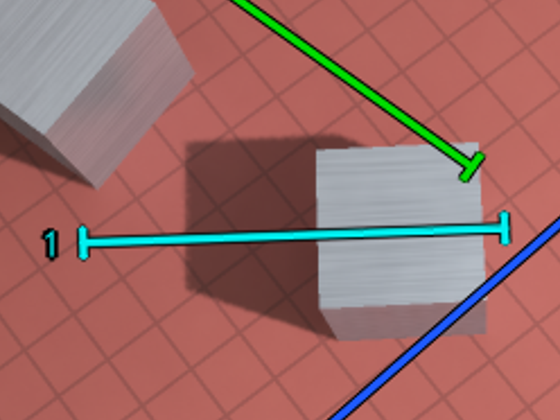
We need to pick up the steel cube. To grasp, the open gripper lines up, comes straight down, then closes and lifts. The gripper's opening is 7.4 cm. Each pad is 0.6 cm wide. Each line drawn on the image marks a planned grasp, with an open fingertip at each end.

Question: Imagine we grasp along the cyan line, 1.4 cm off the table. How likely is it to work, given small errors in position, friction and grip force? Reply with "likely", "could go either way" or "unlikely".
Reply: likely
